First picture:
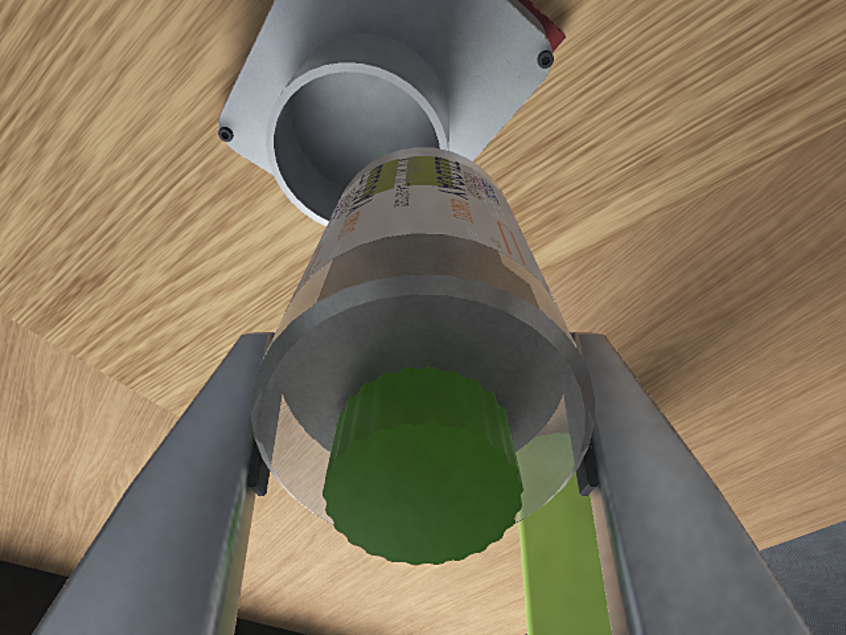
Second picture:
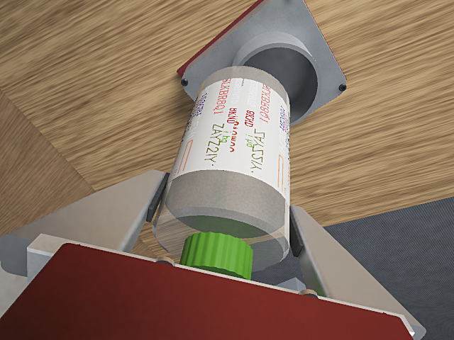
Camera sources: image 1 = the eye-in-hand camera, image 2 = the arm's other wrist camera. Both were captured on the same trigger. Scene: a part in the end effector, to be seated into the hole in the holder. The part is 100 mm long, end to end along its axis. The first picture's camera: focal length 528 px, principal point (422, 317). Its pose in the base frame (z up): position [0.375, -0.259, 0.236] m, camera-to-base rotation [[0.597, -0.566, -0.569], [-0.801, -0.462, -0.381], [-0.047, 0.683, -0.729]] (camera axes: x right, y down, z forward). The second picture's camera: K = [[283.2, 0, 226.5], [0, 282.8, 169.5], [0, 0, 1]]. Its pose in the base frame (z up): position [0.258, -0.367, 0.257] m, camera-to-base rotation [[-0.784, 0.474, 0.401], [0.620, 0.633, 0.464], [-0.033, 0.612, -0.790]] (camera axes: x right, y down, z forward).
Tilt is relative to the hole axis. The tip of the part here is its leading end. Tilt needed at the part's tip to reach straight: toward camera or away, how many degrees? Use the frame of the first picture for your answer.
Toward, 15°
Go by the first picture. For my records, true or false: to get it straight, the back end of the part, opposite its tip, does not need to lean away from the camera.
False
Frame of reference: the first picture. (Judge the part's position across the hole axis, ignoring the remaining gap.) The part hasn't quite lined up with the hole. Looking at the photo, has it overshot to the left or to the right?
It has overshot to the right.
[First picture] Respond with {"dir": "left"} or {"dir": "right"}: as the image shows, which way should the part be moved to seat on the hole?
{"dir": "left"}
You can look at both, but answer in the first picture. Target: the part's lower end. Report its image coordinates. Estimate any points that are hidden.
(423, 237)
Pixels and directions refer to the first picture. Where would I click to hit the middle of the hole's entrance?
(357, 159)
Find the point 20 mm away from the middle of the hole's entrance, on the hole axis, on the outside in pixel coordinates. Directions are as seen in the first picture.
(349, 187)
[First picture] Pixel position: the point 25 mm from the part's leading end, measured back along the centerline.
(423, 272)
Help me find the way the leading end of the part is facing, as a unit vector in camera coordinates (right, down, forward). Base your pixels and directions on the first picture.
[0.00, -0.48, 0.88]
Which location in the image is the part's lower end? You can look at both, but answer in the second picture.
(242, 106)
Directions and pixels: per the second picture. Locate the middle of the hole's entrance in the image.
(275, 91)
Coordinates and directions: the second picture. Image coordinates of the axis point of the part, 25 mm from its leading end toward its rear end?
(237, 136)
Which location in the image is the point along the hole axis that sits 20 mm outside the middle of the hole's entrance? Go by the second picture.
(278, 102)
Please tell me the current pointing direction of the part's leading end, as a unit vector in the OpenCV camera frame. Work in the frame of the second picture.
[0.14, -0.77, 0.62]
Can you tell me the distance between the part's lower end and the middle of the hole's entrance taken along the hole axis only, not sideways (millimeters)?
44.9
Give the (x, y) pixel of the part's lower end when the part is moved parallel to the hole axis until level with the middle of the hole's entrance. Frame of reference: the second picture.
(241, 78)
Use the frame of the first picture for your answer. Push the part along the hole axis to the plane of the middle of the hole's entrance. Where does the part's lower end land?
(428, 166)
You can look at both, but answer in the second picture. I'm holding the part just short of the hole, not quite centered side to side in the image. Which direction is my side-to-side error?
Leftward.
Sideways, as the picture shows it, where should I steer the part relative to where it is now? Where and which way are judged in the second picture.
Further right
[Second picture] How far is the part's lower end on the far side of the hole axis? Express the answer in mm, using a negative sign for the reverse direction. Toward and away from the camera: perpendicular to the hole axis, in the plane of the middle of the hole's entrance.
-13.6
